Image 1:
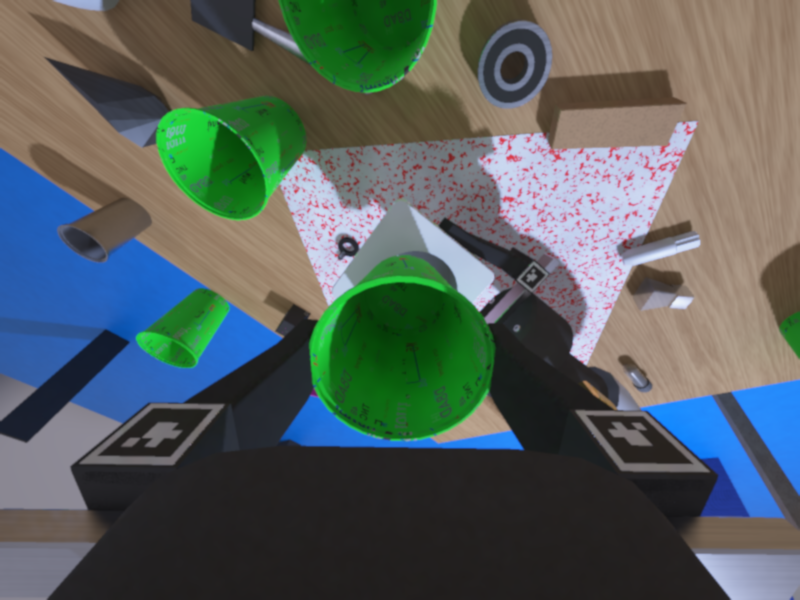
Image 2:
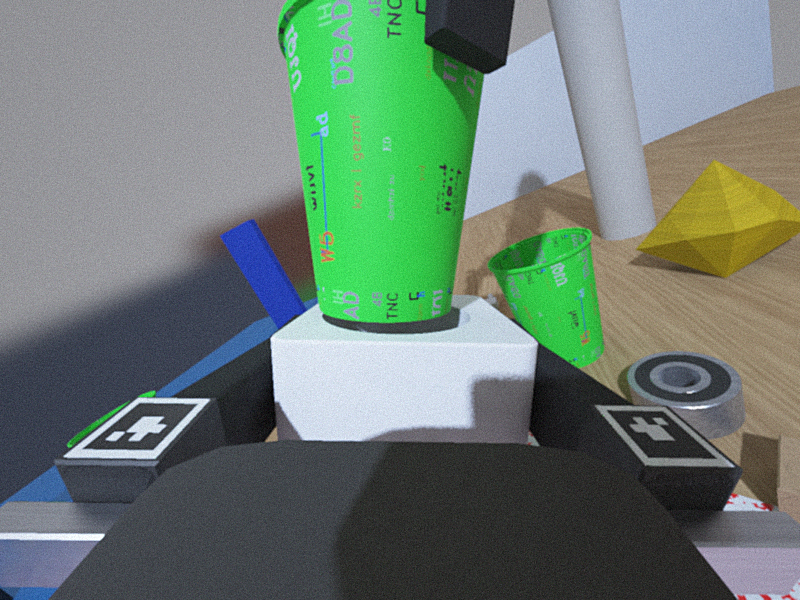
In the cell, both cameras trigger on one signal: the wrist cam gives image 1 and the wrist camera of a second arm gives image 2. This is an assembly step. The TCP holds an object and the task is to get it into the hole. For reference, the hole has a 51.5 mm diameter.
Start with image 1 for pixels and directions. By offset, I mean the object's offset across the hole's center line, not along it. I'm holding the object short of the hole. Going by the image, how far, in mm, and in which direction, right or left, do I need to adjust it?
7 mm, right
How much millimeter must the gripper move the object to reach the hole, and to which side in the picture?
7 mm to the right
